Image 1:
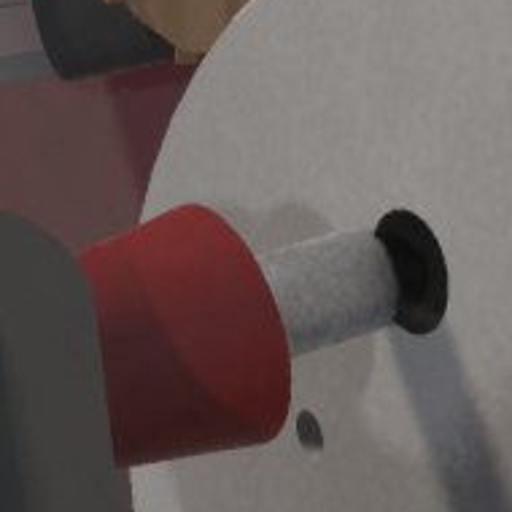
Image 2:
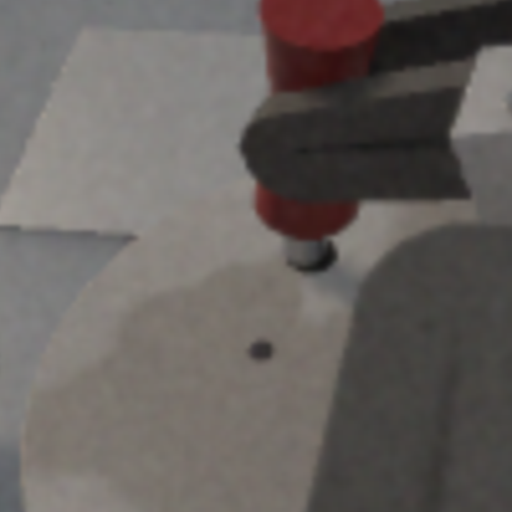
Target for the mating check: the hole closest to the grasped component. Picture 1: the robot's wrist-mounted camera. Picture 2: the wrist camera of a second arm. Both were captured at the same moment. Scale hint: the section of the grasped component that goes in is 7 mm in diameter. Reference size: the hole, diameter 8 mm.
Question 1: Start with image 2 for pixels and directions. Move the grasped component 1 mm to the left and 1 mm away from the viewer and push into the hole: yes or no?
No. That move goes the wrong way. Tilt the grasped component's rear end 4 deg to the left and 4 deg away from the viewer, pivoting on its leading end. Shift the grasped component 1 mm to the right and 1 mm away from the viewer. Then guide it straight in.
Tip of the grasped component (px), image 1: [370, 276]
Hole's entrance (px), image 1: [407, 272]
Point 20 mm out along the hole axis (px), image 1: [121, 329]
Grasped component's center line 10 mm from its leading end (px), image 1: [237, 318]
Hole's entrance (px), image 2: [311, 254]
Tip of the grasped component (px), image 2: [303, 249]
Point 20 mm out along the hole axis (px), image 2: [307, 159]
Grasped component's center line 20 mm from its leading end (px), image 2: [309, 159]
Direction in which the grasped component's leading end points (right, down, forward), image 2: [-0.11, 0.60, 0.79]
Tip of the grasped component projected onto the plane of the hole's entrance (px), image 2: [303, 257]
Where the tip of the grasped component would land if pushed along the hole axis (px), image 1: [394, 271]
